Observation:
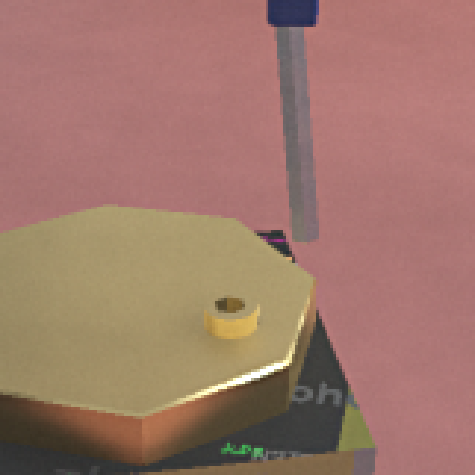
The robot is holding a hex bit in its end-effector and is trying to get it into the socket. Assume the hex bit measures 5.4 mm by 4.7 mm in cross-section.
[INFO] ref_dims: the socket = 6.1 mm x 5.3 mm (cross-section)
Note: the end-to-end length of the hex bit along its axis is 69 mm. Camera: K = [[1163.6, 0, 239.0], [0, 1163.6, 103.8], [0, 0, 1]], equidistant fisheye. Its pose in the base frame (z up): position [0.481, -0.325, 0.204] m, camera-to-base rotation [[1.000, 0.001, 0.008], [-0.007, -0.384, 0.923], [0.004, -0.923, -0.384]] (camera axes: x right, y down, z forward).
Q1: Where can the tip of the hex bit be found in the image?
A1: (305, 238)

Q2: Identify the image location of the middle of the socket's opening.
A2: (230, 304)

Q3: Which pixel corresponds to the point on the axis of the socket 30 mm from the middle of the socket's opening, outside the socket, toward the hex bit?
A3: (230, 162)

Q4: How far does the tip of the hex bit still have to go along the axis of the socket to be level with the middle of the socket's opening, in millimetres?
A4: 19.1 mm

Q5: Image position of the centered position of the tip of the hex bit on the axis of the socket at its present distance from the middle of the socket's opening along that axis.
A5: (230, 216)

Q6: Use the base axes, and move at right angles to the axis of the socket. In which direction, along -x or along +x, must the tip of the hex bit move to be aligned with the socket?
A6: -x

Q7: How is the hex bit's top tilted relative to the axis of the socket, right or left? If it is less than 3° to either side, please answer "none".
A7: left

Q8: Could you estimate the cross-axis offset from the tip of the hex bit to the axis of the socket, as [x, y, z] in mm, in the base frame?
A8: [-13.3, 8.4, 0.0]

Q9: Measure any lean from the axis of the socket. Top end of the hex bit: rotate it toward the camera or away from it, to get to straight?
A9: Toward

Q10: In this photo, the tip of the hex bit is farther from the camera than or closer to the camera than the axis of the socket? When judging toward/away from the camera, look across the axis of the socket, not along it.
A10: closer

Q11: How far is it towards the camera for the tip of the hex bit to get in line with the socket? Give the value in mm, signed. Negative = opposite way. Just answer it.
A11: -8.0

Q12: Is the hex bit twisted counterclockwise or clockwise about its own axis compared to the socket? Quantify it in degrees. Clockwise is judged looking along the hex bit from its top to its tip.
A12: Unclear from this view: probably between 46° clockwise and 1° clockwise. A closer look or another angle would help.

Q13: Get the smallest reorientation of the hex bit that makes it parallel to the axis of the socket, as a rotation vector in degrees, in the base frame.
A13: [11, 5, 0]
